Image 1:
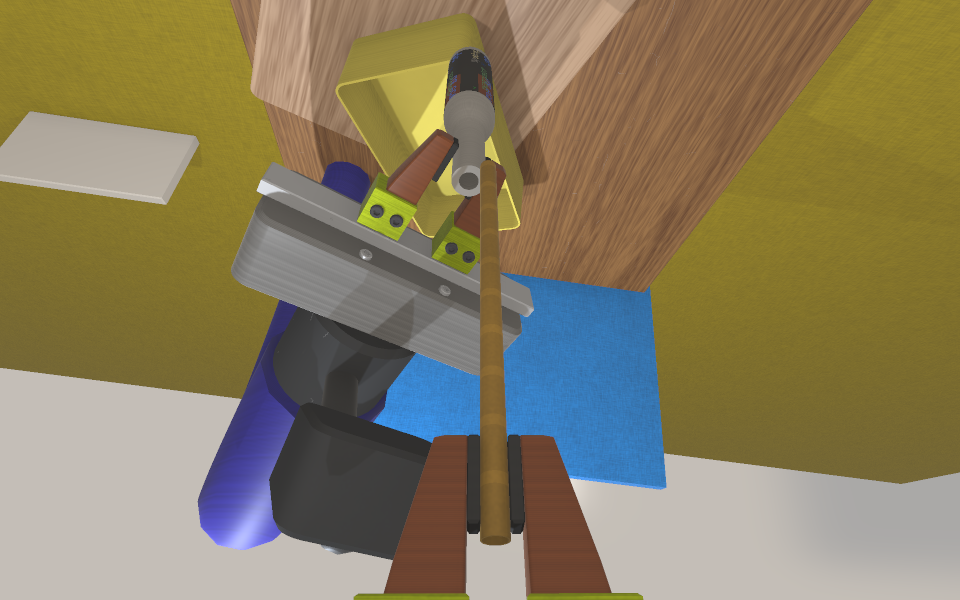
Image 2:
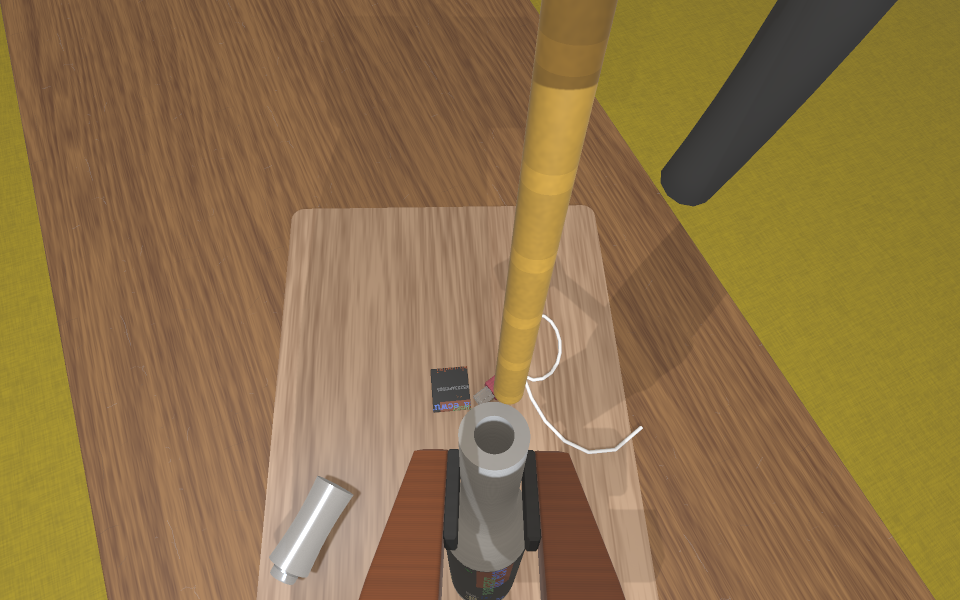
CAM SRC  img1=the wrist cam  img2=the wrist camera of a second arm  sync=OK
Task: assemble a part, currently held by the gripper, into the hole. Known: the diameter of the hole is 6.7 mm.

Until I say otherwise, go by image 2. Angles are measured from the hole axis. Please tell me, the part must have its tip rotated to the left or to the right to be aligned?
To the right.
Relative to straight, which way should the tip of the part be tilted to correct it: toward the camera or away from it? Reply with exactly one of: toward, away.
toward
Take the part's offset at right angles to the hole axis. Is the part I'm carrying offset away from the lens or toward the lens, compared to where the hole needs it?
It's offset away from the lens.
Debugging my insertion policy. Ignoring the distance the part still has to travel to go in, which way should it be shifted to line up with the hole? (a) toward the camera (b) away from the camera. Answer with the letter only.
a
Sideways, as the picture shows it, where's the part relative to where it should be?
Too far right
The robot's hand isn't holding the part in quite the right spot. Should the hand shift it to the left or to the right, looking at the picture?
It should shift it to the left.
